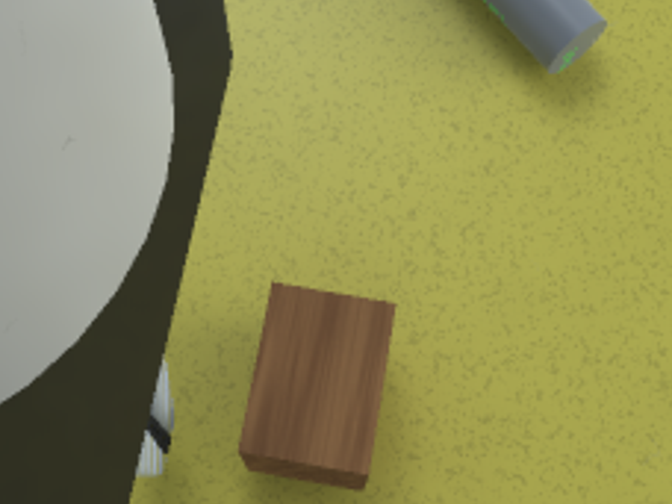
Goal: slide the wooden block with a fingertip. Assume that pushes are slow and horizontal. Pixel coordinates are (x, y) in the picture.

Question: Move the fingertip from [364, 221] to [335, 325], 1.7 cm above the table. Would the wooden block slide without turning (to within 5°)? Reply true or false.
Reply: true

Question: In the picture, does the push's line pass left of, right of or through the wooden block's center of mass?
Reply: Through it

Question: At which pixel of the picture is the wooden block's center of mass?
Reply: [319, 390]

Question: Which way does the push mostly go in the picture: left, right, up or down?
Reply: down
